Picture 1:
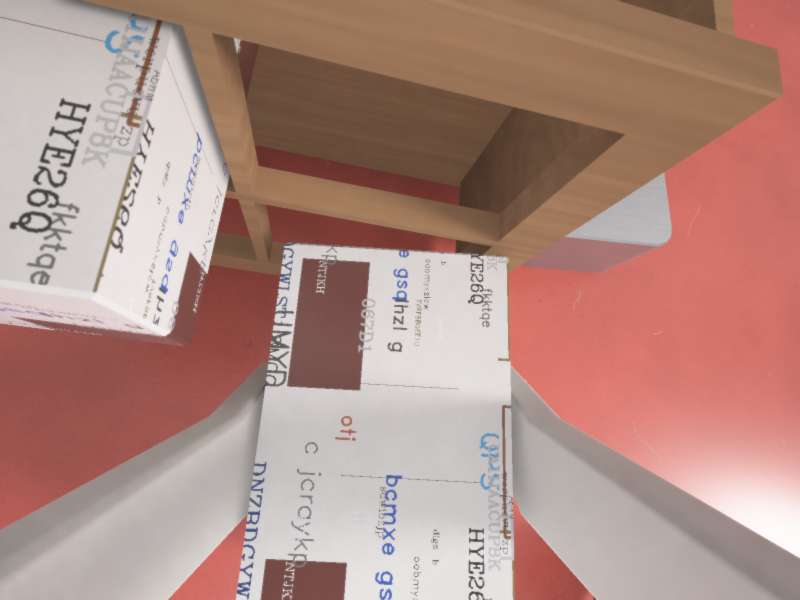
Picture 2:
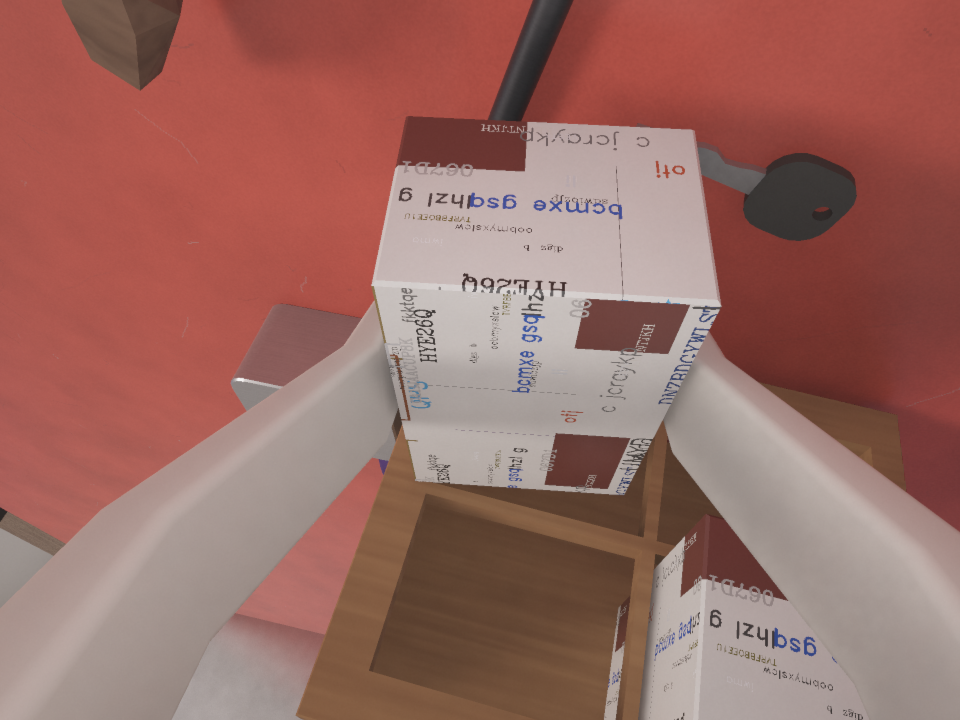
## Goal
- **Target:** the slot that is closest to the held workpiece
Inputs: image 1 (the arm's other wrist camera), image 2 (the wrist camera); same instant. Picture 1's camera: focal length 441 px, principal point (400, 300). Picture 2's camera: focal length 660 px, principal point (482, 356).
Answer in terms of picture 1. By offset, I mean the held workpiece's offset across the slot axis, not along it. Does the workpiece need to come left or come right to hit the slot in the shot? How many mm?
Left, 9 mm
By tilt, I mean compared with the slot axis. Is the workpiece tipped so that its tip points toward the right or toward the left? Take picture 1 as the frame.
Its tip points toward the left.
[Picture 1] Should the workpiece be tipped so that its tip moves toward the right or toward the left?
Its tip should move toward the right.
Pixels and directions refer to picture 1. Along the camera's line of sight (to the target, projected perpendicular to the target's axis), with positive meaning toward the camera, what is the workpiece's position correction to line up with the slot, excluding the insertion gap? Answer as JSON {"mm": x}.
{"mm": 2}
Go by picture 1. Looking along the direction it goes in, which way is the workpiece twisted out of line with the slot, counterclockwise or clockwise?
It's twisted 10.2° counterclockwise out of line.
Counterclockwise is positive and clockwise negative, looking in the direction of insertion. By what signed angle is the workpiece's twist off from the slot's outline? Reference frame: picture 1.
+10.2°
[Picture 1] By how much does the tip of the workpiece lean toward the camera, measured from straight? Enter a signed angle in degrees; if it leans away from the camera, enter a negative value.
-2.1°
